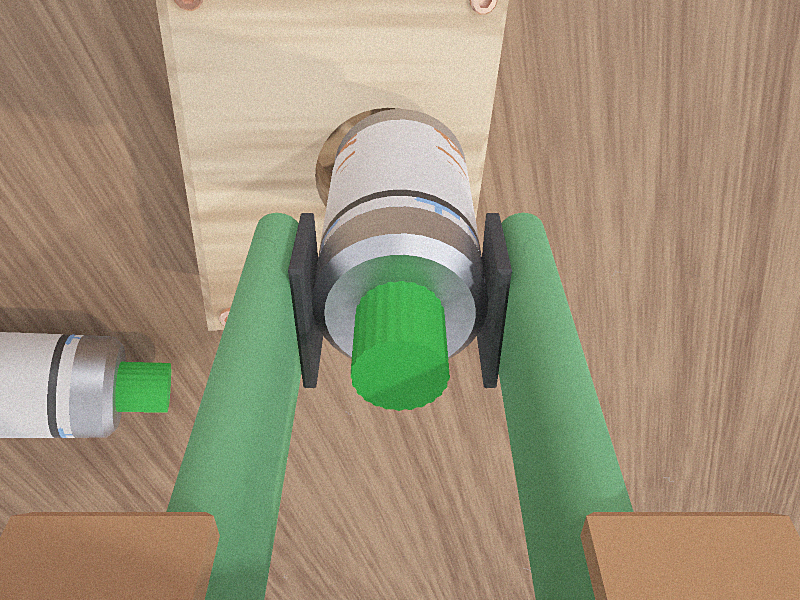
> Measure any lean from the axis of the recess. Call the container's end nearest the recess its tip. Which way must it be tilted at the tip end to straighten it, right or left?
left

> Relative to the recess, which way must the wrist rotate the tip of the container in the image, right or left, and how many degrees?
Left, 9.6 degrees

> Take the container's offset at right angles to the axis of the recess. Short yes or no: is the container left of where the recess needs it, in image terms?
No

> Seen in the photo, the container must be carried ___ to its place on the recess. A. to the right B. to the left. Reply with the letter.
B

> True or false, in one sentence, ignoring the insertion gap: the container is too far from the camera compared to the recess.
False, it is not too far from the camera.
